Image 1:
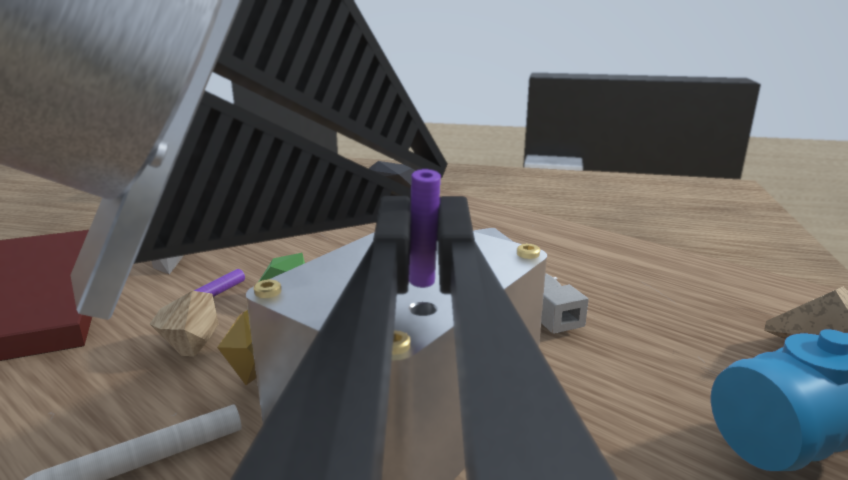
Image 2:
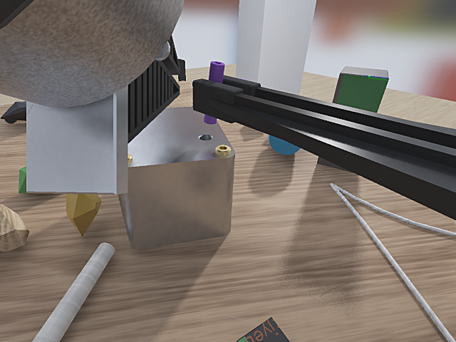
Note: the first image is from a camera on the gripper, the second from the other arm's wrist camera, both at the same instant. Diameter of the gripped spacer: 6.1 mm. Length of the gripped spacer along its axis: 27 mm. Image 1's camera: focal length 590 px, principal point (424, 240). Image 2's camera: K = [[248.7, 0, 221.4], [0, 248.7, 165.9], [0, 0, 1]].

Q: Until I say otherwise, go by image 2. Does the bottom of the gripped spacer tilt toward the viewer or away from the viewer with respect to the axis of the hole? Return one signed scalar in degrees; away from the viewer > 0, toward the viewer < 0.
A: 4
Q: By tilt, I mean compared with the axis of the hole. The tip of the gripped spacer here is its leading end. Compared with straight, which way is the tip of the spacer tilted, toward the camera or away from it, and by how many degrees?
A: Away from the camera, 4°
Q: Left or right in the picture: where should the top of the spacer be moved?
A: Left
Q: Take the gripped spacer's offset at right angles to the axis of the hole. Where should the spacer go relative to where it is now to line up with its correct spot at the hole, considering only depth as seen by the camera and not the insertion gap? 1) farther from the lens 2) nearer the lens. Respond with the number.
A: 1
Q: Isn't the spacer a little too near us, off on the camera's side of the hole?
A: Yes
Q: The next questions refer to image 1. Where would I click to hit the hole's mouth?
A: (423, 308)
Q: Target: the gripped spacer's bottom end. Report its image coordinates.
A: (422, 280)
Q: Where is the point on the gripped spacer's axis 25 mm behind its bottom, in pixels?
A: (425, 182)
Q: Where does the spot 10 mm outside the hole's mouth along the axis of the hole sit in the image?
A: (423, 271)
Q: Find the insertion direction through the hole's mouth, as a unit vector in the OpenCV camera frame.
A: [0.00, 0.92, 0.38]
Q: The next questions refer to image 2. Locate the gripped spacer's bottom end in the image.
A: (210, 121)
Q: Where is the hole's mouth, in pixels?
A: (205, 137)
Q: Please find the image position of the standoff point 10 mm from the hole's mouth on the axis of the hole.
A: (205, 118)
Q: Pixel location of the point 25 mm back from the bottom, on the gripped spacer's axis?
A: (217, 66)
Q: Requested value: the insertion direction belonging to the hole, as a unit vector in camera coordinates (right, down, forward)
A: [-0.02, 0.86, 0.52]
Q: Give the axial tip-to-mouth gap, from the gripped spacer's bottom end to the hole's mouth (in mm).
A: 9.3 mm
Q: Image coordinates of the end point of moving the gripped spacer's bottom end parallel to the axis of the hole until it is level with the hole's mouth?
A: (210, 139)
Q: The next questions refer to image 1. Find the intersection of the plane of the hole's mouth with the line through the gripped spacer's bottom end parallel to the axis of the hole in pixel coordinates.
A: (422, 315)
